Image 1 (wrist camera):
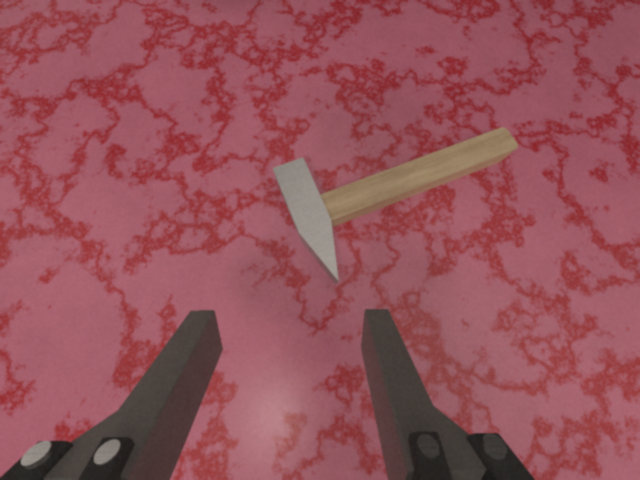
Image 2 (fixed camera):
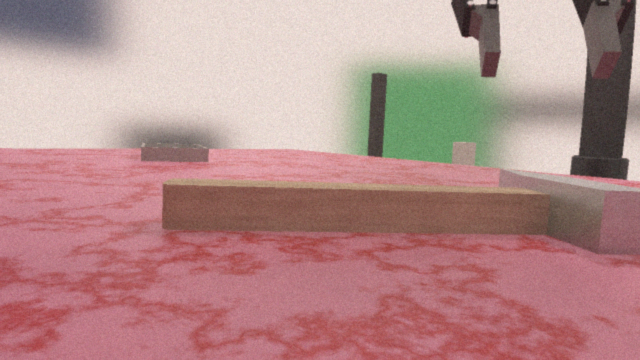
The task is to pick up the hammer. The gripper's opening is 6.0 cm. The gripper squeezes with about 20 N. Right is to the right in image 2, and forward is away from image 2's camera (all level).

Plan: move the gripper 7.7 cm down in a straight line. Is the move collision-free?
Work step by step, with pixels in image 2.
Path of the gripper's tip: (546, 65) to (535, 180)
Height above the table: 9.5 cm to 1.8 cm
Nothing is in the way.
Answer: Yes
